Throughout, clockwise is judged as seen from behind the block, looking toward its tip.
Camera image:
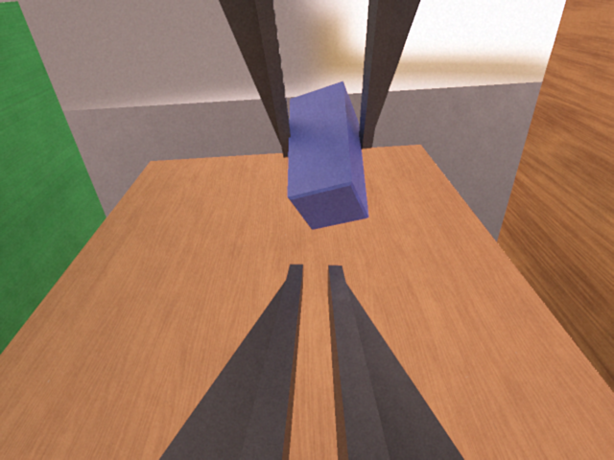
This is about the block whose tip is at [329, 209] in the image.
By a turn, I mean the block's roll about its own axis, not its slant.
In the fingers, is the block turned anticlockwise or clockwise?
Clockwise
